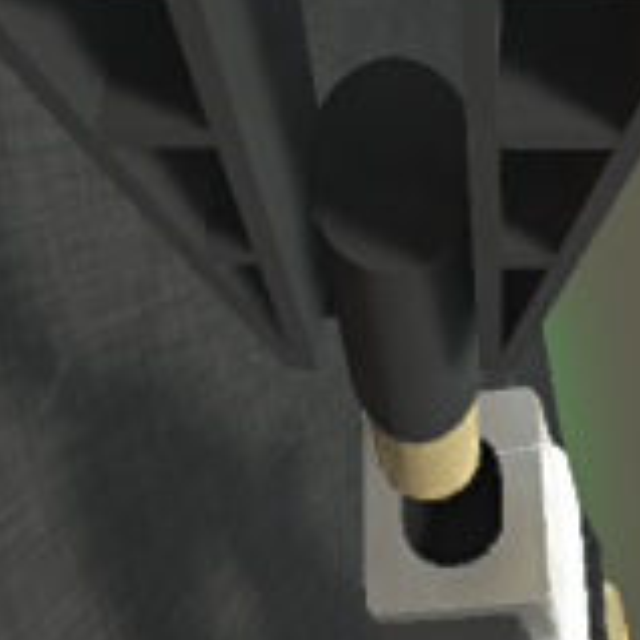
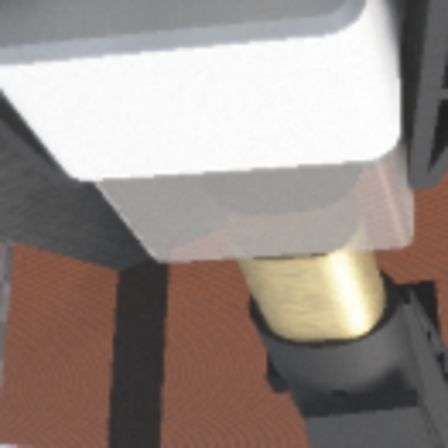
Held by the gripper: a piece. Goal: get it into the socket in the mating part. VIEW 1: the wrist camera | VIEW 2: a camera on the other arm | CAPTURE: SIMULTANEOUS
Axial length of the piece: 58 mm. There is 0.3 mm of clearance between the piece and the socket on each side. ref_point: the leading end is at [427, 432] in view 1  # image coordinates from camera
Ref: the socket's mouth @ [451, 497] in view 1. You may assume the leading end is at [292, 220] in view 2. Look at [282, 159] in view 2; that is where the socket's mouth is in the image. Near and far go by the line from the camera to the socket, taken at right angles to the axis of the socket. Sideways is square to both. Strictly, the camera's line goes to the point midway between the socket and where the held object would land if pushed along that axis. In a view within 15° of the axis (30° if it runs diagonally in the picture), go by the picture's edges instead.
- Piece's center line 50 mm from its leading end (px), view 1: [398, 209]
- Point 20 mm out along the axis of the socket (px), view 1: [423, 439]
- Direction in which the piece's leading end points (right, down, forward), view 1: [-0.01, 0.51, 0.86]
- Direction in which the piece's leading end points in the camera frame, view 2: [-0.16, -0.61, -0.77]
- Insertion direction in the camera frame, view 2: [-0.16, -0.51, -0.85]
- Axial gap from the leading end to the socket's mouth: 16.8 mm
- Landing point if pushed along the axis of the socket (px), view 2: [263, 161]
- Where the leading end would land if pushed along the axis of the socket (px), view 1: [451, 481]
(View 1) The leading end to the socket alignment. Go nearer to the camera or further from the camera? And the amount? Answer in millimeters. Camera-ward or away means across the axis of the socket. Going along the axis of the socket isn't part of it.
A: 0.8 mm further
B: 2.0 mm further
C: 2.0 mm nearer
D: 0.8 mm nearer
C
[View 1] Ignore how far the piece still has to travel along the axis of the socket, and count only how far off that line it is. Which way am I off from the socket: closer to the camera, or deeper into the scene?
Deeper into the scene.
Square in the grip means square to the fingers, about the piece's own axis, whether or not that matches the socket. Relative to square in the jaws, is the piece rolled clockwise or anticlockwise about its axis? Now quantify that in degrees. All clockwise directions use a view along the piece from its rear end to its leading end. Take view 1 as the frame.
Anticlockwise, 4 degrees
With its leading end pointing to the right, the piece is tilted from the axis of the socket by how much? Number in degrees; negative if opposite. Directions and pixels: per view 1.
-7
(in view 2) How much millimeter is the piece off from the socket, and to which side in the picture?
2.0 mm to the left
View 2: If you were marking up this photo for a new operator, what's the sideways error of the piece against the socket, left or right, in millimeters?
Left, 2.0 mm
